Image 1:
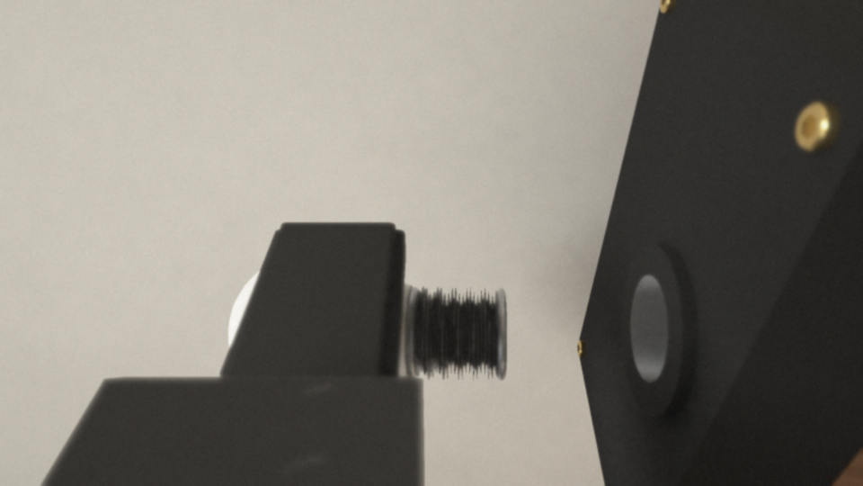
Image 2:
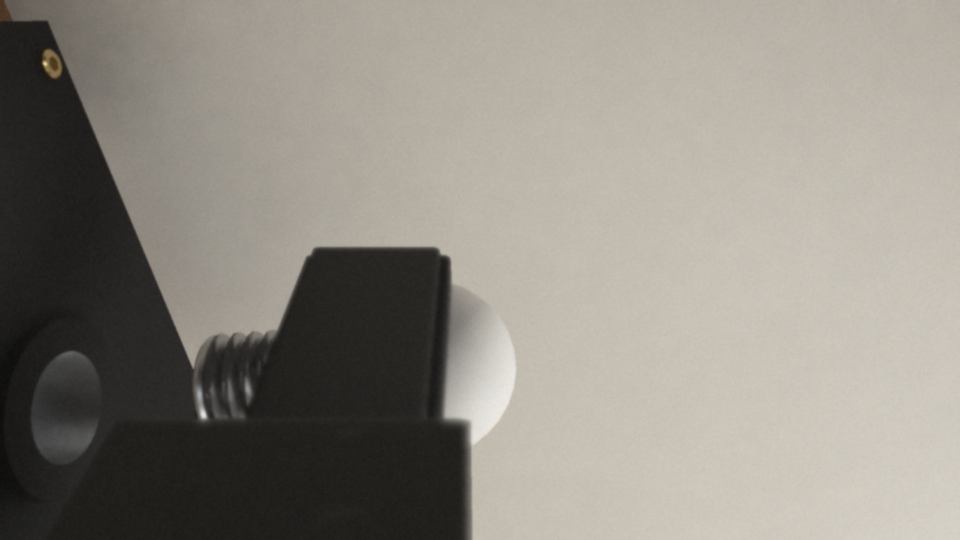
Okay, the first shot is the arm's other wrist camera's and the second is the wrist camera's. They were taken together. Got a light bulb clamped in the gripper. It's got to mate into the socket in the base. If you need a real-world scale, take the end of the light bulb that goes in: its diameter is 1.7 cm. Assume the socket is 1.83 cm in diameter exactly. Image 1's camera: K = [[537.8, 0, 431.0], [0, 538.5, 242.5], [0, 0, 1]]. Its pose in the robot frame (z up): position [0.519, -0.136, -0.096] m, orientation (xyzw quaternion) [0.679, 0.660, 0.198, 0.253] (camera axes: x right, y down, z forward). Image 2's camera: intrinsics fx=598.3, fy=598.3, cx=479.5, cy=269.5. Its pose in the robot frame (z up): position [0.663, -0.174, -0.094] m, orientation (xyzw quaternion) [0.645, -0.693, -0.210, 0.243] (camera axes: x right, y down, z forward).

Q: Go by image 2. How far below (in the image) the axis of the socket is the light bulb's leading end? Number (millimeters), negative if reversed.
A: -2
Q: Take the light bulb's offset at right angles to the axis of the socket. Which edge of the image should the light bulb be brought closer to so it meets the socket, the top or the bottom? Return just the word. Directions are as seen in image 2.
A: bottom
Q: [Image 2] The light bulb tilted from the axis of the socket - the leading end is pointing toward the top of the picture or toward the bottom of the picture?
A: down
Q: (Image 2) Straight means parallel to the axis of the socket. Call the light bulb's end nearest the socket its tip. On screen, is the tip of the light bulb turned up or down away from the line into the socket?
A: down
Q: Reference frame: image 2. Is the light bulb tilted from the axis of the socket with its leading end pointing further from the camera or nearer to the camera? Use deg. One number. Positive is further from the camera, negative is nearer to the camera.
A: 2
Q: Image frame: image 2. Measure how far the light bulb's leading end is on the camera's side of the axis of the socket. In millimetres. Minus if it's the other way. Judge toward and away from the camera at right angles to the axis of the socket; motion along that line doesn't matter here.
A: 2
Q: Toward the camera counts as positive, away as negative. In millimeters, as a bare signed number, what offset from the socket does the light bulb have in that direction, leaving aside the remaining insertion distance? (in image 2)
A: 2
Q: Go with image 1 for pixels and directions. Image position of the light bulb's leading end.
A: (504,333)
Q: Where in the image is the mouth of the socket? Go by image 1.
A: (647,327)
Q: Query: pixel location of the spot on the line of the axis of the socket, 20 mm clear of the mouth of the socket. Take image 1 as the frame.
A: (530,322)
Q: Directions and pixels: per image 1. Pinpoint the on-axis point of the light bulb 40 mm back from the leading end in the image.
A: (287,329)
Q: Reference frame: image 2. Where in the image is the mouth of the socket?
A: (69,407)
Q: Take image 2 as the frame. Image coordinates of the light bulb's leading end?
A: (213,384)
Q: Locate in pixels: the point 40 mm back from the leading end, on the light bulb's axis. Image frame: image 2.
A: (456,364)
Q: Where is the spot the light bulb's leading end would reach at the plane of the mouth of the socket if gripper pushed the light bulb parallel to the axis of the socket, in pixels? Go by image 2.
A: (61,392)
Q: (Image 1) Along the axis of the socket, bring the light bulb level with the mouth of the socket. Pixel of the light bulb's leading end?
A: (642,340)
